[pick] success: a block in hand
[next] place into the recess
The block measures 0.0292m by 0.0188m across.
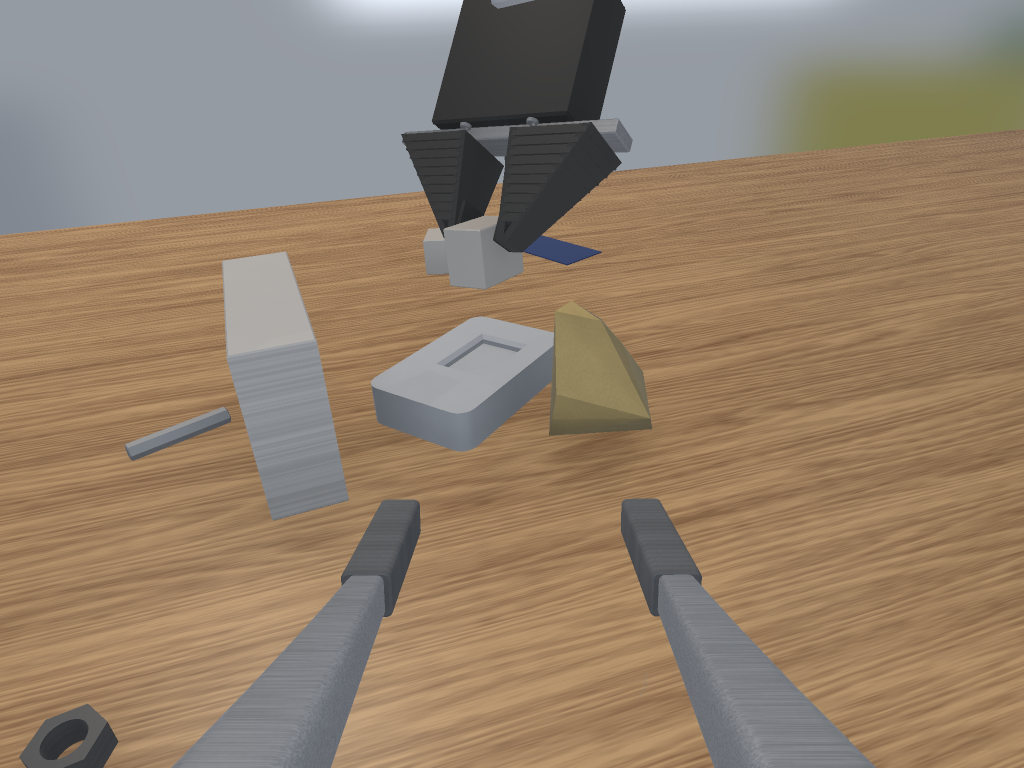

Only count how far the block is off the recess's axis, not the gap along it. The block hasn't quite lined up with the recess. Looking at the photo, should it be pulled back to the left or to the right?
It should be pulled back to the left.
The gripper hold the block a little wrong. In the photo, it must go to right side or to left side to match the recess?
Left side
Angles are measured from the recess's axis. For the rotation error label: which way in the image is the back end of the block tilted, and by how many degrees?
Left, 2.4°
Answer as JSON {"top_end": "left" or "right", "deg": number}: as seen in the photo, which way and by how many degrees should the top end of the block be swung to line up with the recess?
{"top_end": "right", "deg": 2.4}
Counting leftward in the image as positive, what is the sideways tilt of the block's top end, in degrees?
2.4°
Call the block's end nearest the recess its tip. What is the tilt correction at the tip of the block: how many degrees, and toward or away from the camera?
6.0° away from the camera
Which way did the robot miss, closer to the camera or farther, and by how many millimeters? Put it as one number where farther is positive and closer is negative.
-2 mm
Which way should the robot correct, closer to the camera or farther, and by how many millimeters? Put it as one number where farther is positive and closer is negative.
+2 mm
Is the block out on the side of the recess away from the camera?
No
